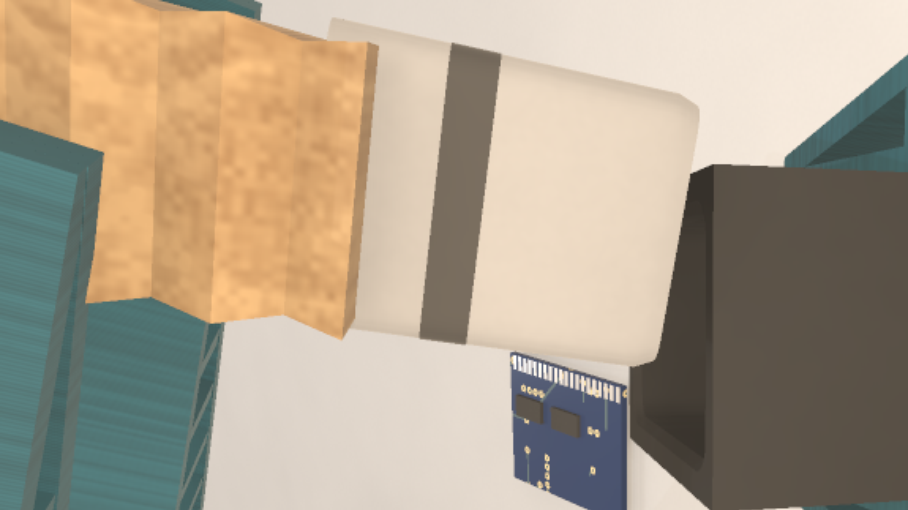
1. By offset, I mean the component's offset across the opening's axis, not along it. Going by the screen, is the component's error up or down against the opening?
The error is up on the screen.
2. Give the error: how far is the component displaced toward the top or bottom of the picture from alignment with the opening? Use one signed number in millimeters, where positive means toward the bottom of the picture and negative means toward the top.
-10 mm
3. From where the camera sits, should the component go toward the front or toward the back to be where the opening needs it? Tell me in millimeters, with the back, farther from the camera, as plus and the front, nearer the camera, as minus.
+8 mm
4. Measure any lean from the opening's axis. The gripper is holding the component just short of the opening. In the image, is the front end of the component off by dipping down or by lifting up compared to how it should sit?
down
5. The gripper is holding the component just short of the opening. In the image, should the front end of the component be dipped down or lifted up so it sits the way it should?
up
